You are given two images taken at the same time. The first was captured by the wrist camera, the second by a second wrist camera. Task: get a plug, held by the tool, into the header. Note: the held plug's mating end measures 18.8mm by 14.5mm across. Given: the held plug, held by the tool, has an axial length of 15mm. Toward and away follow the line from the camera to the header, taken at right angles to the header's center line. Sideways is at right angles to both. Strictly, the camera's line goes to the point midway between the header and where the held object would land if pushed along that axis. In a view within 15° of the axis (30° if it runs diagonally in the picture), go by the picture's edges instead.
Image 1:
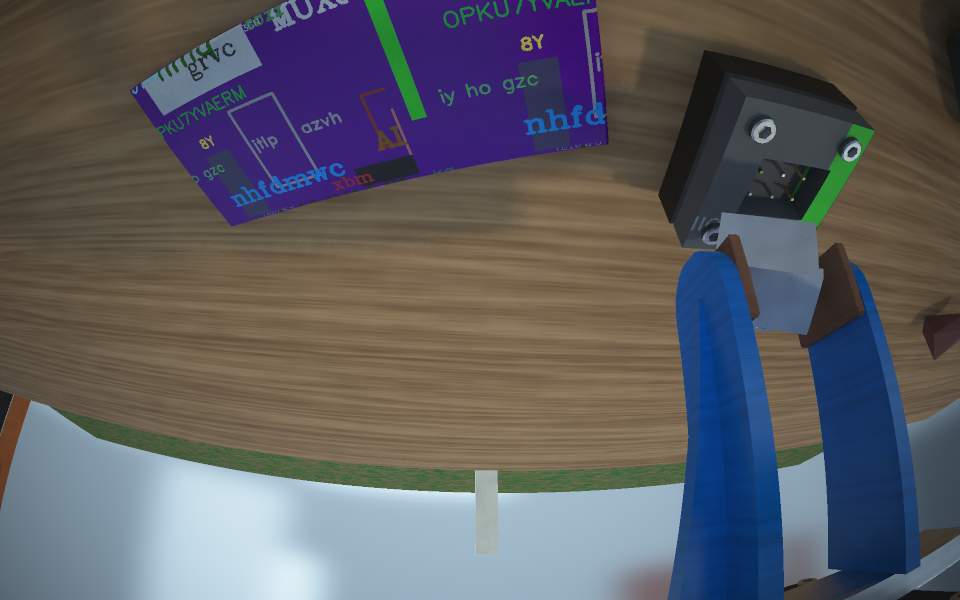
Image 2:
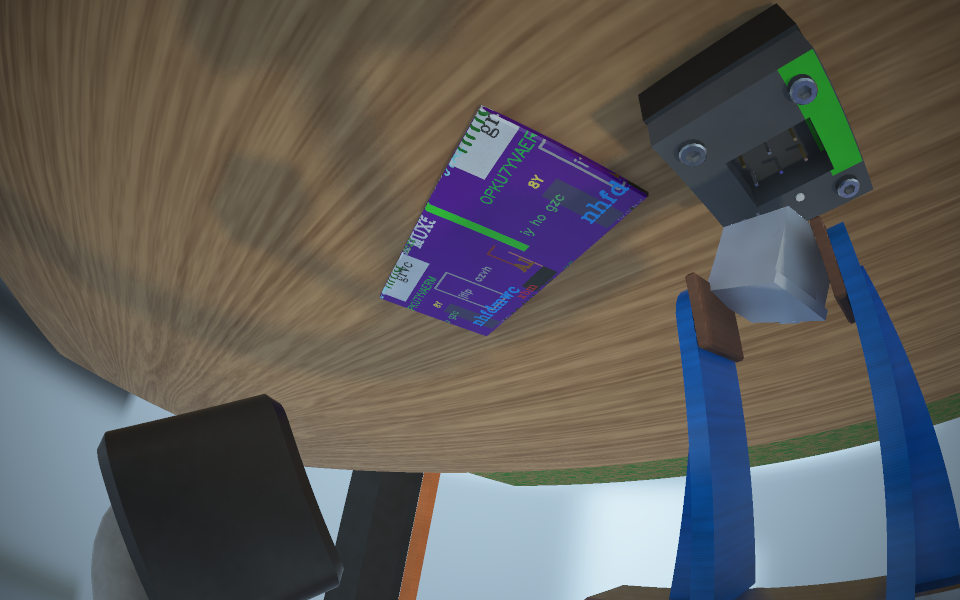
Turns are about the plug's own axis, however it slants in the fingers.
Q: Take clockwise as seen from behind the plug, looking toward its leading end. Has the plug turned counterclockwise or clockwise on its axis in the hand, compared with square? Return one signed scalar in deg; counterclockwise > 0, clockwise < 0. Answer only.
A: 22

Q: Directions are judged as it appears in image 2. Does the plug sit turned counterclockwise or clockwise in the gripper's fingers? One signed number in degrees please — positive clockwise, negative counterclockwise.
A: -22
